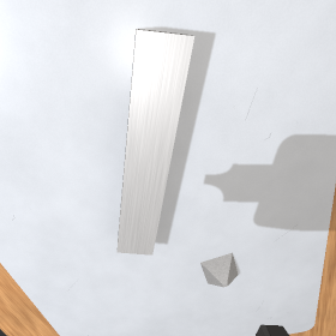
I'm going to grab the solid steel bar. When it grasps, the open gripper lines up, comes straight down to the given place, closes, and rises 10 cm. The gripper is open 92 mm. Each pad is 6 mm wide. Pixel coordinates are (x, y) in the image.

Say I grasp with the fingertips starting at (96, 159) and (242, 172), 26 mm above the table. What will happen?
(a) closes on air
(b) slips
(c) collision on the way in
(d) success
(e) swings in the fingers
a
